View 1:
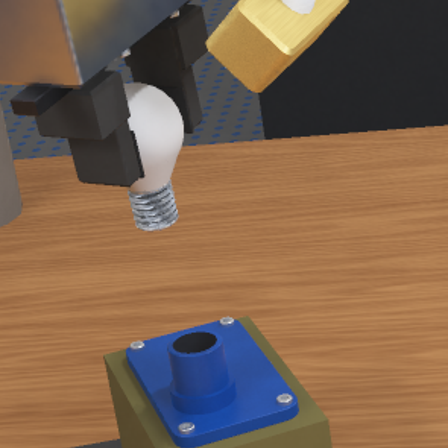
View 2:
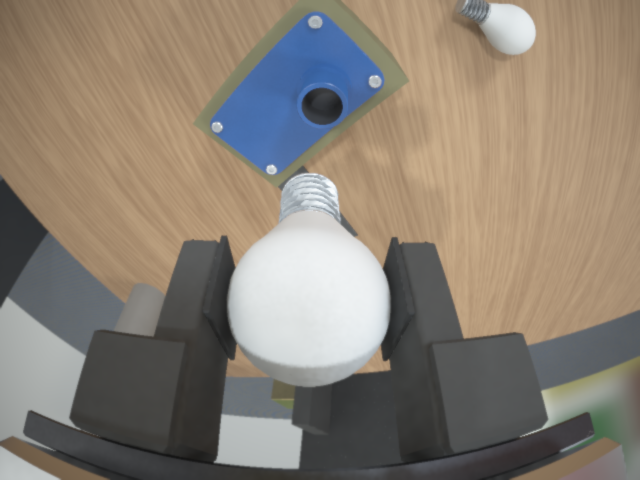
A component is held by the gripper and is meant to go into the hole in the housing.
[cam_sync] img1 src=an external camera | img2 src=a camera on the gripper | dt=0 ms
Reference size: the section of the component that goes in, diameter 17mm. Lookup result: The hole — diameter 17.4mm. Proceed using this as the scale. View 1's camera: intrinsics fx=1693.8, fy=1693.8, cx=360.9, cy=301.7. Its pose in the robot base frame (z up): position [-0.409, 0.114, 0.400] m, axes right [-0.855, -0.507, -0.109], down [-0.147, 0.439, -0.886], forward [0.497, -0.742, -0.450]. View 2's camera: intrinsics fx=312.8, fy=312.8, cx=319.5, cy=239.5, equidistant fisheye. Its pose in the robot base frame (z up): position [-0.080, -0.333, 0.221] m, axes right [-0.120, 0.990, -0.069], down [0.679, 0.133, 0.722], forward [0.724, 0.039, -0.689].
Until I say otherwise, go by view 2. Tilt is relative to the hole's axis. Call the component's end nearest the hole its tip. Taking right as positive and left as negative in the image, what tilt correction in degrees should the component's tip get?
5°

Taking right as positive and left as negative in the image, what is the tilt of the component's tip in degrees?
-5°

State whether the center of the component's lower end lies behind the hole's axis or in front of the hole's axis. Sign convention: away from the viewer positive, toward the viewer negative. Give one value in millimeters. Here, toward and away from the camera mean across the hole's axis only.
7.3

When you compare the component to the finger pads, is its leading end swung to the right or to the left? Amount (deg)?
0 degrees
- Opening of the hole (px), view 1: (194, 342)
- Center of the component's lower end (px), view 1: (157, 221)
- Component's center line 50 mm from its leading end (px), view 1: (128, 100)
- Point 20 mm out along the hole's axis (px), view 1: (186, 296)
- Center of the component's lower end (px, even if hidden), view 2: (309, 194)
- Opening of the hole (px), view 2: (322, 106)
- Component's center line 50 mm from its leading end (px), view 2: (308, 357)
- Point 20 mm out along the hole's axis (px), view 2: (318, 126)
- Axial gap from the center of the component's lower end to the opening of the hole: 51.2 mm
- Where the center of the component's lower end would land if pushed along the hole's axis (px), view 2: (321, 122)
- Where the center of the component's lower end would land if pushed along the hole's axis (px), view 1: (178, 340)

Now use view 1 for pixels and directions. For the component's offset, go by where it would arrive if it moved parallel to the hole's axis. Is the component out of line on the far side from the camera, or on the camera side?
On the far side from the camera, 4.3 mm.
